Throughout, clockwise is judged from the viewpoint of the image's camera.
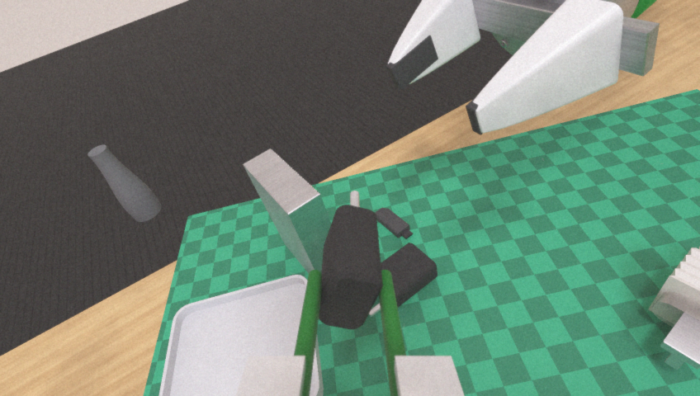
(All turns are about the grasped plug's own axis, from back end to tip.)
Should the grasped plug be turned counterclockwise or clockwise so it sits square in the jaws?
counterclockwise
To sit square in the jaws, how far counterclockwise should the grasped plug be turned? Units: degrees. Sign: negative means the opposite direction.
17
